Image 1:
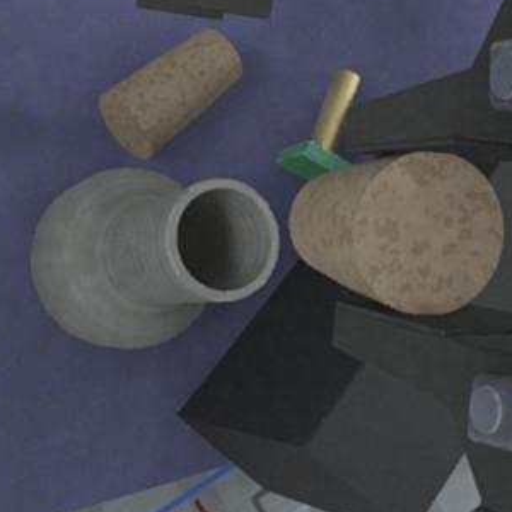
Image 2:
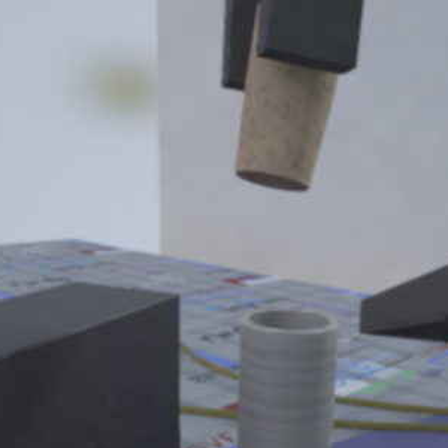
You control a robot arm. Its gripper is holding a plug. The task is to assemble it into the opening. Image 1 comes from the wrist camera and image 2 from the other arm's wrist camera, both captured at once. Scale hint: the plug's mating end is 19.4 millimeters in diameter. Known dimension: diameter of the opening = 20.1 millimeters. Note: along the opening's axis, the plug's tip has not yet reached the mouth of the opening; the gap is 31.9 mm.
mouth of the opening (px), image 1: (225, 239)
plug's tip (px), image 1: (339, 222)
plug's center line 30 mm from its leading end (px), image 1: (412, 231)
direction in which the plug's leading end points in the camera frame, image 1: [-0.23, 0.04, 0.97]
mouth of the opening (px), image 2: (289, 319)
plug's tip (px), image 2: (272, 181)
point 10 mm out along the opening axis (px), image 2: (291, 278)
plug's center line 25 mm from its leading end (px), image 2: (294, 68)
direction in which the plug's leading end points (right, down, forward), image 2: [-0.19, 0.98, 0.07]
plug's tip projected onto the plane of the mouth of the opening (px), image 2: (267, 320)
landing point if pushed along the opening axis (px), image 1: (252, 239)

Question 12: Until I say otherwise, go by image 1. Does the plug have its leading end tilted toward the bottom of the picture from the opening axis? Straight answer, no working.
no

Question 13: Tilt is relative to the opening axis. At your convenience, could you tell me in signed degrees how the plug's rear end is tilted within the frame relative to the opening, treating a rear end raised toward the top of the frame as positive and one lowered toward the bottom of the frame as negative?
-5.6°

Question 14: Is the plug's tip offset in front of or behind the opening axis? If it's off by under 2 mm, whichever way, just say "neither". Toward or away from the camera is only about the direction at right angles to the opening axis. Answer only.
behind

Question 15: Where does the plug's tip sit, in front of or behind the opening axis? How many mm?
behind, 5.7 mm

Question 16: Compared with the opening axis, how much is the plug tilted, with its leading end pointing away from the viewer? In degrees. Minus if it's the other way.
+14.5

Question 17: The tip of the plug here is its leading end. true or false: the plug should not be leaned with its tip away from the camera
true
